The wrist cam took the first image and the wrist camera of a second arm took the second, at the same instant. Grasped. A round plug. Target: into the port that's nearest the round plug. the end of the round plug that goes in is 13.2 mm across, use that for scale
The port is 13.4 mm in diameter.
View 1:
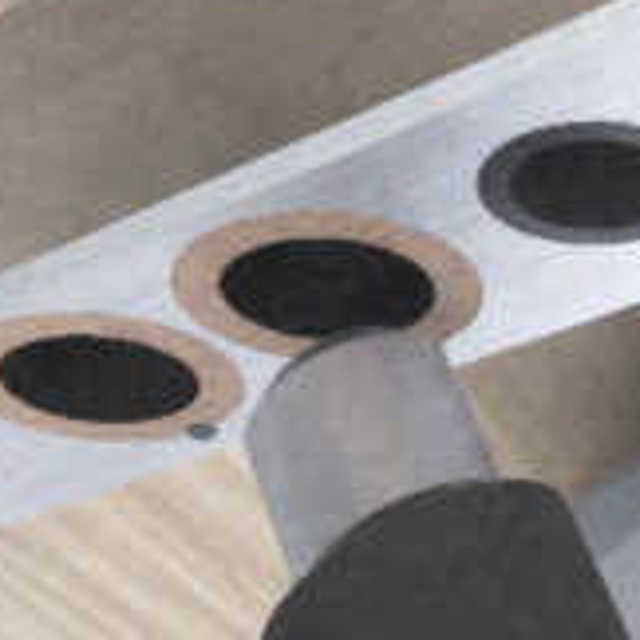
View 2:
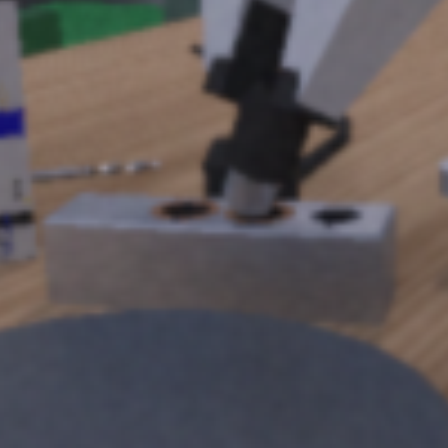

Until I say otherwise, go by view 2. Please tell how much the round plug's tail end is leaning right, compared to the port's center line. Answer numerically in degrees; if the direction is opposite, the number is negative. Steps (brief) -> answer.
Tip at [245, 206]
20 mm back along its center line: [266, 143]
If it were straight, that would be at [242, 131]
The difference has a component of 23.9 px right
At about 3.95 px/mm, that's 23.9 / 3.95 = 6.1 mm
Its tail end leans asin(6.1 / 20) = 18° that way, so its tip points left
=> 18
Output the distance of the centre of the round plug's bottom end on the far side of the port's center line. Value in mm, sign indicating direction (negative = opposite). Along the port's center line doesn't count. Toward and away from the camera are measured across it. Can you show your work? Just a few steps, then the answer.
View 2: tip at [245, 206], port at [259, 212]
View 1: tip at [336, 374], port at [327, 290]
Let g be the gap along the axis, d the offset away from view 2's camera, and s the offset to the right in view 2
s ≈ -3.7 mm
In view 2 it looks 1.9 mm out along the axis: 0.95 g + 0.3 d = 1.9
In view 1 it looks 1.1 mm across the axis (right is positive): -0.87 d + 0.49 s = 1.1
Solving: g = 3.1 mm, d = -3.3 mm
=> -3.3
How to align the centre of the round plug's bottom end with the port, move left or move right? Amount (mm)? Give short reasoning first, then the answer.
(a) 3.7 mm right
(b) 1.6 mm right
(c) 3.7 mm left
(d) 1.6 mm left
Tip at [245, 206], port at [259, 212]
Gap along the axis ≈ 3.0 mm
Pushed straight in, it lands at [245, 217]
Its miss has a component of 14.2 px left
Scale that way ≈ 3.82 px/mm
Offset = 14.2 / 3.82 = 3.7 mm
=> a
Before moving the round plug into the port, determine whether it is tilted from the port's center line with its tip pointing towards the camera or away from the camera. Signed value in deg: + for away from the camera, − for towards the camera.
19
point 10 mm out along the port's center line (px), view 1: [311, 452]
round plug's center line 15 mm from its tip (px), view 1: [425, 599]
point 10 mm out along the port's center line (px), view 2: [258, 176]
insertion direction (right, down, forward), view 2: [0.07, 0.98, 0.19]
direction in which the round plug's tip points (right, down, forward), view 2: [-0.21, 0.84, 0.50]
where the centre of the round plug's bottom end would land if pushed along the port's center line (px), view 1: [341, 328]
